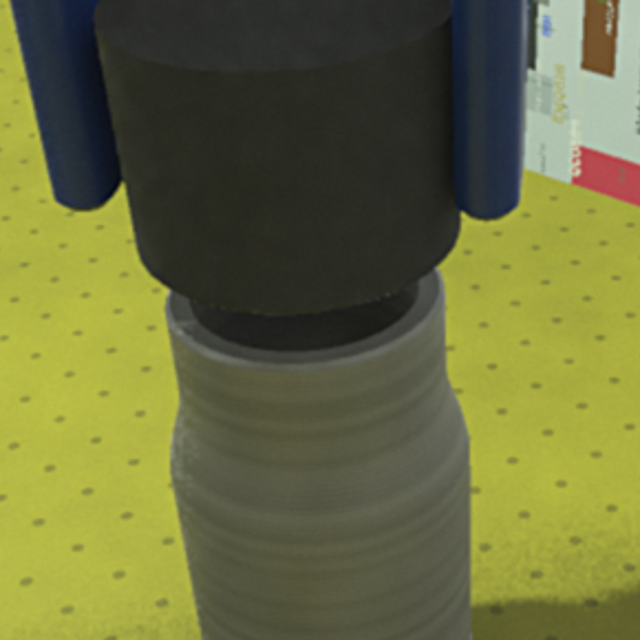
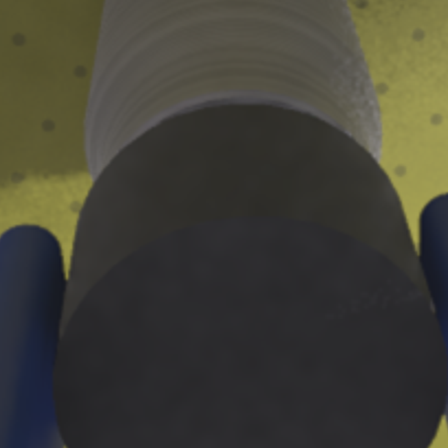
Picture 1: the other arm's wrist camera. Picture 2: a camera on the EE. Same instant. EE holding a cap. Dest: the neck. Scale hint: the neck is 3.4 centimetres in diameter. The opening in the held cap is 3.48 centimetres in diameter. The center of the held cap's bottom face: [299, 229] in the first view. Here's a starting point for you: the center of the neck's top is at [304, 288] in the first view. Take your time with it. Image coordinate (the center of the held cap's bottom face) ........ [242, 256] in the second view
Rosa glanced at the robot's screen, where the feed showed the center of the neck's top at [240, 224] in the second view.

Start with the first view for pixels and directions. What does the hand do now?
It's lined up and straight, so push it straight on.
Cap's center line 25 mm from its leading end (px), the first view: [278, 14]
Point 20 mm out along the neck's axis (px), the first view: [289, 131]
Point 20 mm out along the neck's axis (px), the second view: [247, 312]
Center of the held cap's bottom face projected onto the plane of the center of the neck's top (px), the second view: [240, 223]
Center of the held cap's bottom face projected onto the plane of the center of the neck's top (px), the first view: [305, 288]
